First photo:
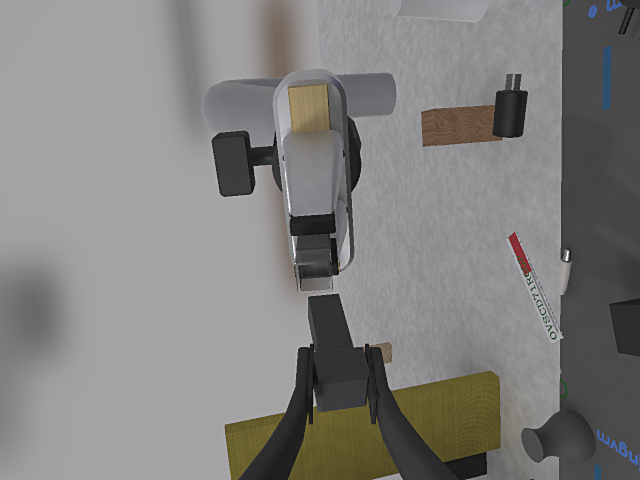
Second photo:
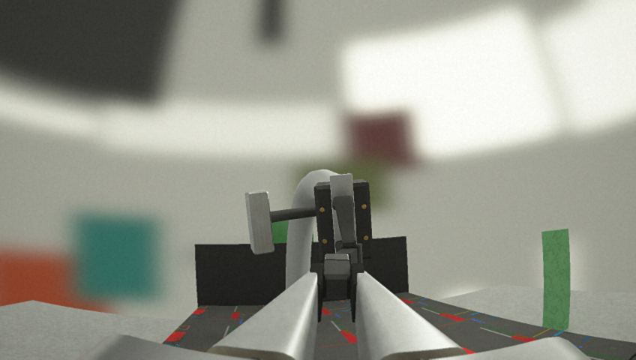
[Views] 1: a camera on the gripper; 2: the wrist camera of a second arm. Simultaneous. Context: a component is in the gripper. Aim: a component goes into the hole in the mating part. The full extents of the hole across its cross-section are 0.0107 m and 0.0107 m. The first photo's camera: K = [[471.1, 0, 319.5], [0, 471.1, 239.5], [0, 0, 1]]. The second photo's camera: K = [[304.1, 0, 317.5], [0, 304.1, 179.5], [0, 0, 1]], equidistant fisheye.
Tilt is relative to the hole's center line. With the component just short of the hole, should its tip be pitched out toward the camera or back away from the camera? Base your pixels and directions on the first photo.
Back away from the camera
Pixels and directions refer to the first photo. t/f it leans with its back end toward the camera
false
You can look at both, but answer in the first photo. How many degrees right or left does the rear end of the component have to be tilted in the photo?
9° left.
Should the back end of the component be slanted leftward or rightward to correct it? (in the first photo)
It should be slanted leftward.
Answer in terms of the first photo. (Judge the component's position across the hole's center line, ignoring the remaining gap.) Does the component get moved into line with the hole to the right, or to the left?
left
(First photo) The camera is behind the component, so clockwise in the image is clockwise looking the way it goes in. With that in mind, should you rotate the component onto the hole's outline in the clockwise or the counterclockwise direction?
Rotate it in the counterclockwise direction.
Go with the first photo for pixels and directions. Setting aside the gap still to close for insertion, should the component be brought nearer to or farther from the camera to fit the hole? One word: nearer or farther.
nearer
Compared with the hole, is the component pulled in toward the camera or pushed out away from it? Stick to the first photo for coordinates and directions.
Pushed out
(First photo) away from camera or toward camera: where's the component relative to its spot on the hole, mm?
away from camera, 3.6 mm
